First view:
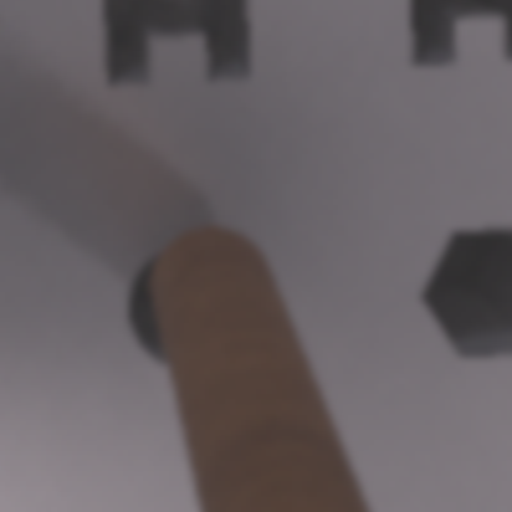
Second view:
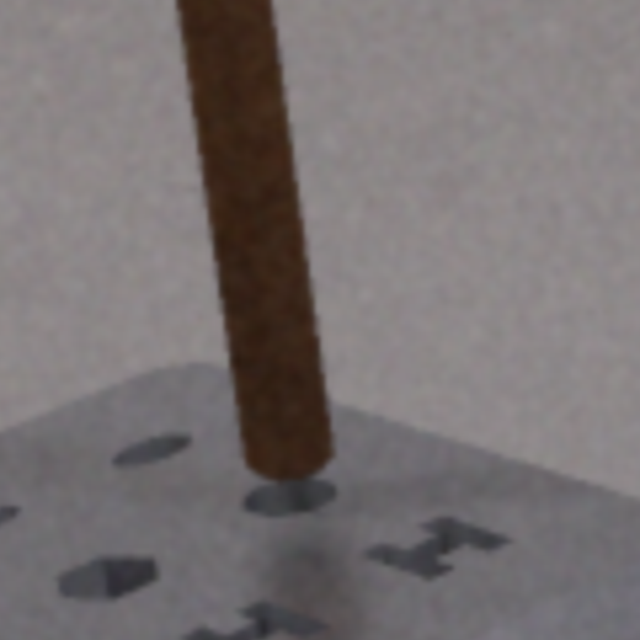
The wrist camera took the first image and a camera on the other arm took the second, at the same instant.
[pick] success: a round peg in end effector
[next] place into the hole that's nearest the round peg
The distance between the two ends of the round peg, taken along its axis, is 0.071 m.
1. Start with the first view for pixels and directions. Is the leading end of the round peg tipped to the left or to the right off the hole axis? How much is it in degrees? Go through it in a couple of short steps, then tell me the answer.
Leading end at [211, 283]
30 mm back along its center line: [265, 454]
If it were straight, that would be at [289, 443]
The difference has a component of 24.4 px to the left
At about 23.9 px/mm, that's 24.4 / 23.9 = 1.0 mm
Its back end leans asin(1.0 / 30) = 2° that way, so its leading end points to the right
So: 2 degrees right
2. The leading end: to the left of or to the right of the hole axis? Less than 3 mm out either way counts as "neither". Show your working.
Leading end at [211, 283], hole at [191, 307]
Gap along the axis ≈ 3.0 mm
Pushed straight in, it lands at [205, 270]
Its miss has a component of 14.2 px to the right
Scale that way ≈ 18.61 px/mm
Offset = 14.2 / 18.61 = 0.8 mm
So: neither
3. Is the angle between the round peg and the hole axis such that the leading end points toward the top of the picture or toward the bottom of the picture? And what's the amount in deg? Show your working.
Leading end at [211, 283]
30 mm back along its center line: [265, 454]
If it were straight, that would be at [289, 443]
The difference has a component of 11.3 px toward the bottom of the picture
At about 23.94 px/mm, that's 11.3 / 23.94 = 0.5 mm
Its back end leans asin(0.5 / 30) = 1° that way, so its leading end points toward the top of the picture
So: 1 degree up
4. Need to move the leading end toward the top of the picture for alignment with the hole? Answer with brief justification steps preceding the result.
Leading end at [211, 283], hole at [191, 307]
Gap along the axis ≈ 3.0 mm
Pushed straight in, it lands at [205, 270]
Its miss has a component of 37.1 px toward the top of the picture
Scale that way ≈ 18.63 px/mm
Offset = 37.1 / 18.63 = 2.0 mm
So: No
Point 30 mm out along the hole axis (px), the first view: [262, 470]
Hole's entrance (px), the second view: [289, 496]
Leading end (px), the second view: [291, 469]
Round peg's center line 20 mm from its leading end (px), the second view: [252, 198]
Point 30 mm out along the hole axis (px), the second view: [223, 95]
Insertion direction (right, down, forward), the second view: [0.08, 0.88, 0.46]
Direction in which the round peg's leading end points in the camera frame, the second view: [0.07, 0.90, 0.43]
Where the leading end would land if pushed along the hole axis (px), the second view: [297, 507]
